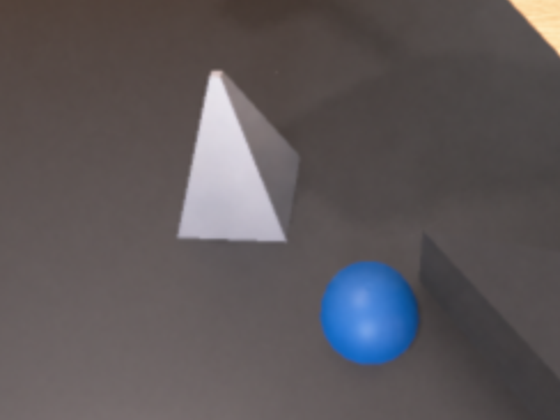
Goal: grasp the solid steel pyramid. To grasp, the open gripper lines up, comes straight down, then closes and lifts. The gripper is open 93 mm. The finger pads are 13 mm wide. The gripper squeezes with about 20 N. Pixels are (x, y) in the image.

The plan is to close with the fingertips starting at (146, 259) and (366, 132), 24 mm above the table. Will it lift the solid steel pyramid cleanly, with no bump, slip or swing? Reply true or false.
false
